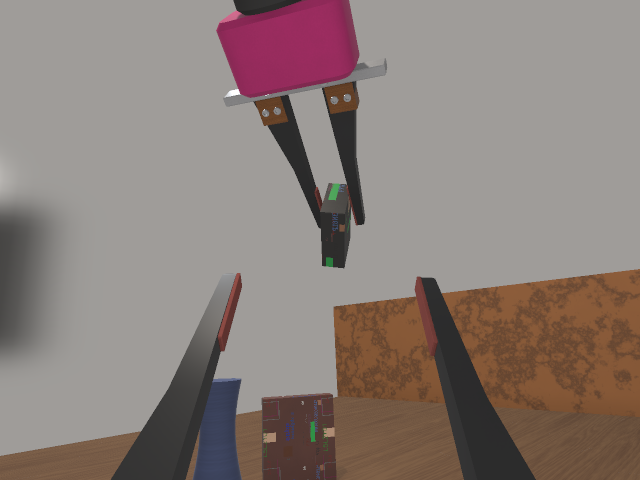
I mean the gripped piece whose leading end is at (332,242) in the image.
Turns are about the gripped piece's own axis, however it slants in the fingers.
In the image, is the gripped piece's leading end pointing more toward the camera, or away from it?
toward
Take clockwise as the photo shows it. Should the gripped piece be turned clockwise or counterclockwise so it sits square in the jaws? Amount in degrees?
counterclockwise, 13.1°
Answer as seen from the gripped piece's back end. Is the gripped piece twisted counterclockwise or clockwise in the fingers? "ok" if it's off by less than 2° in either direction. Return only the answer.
counterclockwise
